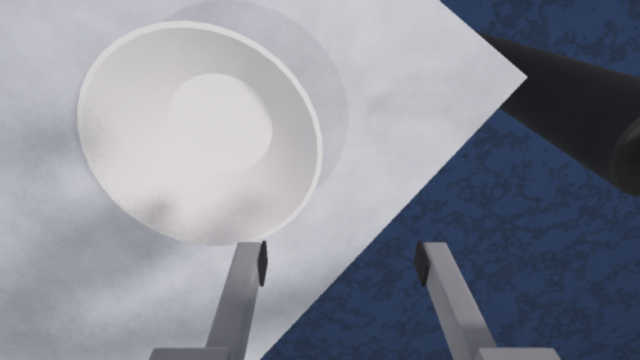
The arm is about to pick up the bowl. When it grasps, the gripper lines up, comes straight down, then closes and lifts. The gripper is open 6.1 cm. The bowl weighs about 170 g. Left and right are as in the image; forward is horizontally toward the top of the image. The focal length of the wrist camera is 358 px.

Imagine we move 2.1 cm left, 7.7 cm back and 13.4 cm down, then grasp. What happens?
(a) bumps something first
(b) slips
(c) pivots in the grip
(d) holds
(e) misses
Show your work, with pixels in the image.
Open fingertips: [268, 218] and [341, 219]
Their height above the table: 3.6 cm
Way in: a finger hits the bowl at [264, 235].
Answer: a
